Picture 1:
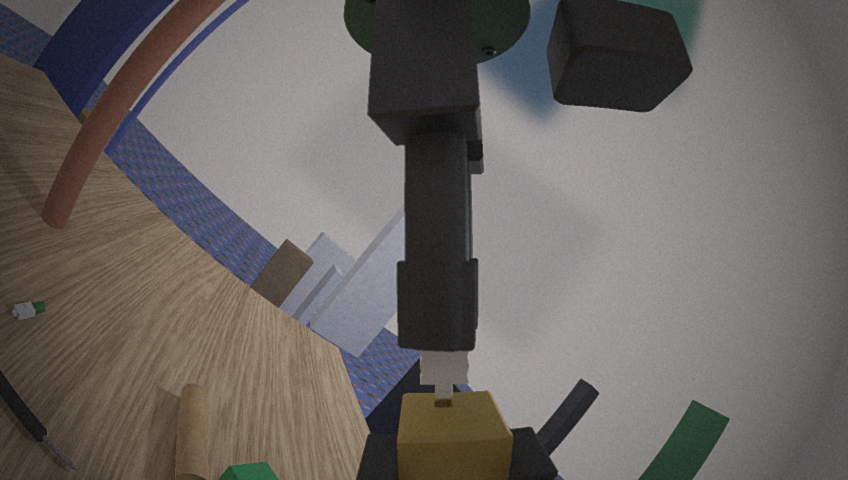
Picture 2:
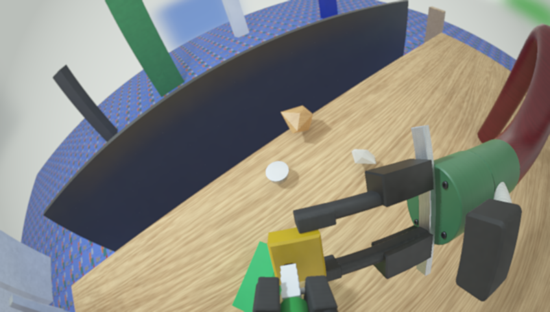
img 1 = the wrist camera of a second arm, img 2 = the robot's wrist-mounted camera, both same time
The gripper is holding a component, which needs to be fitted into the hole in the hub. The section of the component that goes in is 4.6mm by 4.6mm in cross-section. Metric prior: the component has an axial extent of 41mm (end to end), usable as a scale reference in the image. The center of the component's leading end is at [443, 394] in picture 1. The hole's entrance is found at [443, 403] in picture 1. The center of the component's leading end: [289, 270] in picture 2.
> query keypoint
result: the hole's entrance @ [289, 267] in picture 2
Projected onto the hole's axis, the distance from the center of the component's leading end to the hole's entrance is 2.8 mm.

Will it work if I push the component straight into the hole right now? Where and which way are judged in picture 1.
Yes. It's lined up and straight, so push it straight in.
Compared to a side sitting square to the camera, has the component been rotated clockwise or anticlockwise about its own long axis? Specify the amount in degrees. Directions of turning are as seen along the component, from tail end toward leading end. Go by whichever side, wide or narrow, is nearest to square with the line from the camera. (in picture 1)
Hard to tell from this view: probably between 18 degrees clockwise and 10 degrees anticlockwise. I'd look again from closer, or from another side.
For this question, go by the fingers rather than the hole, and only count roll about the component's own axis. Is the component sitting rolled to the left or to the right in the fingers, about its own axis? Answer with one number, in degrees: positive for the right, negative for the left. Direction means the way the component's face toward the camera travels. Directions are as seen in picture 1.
12
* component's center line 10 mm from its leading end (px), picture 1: [443, 360]
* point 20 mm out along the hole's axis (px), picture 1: [443, 334]
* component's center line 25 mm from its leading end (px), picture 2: [293, 304]
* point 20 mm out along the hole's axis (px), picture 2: [292, 291]
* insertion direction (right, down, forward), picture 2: [0.00, -0.03, 1.00]
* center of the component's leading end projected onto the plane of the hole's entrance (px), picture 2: [289, 267]
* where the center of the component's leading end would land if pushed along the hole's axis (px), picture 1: [443, 403]
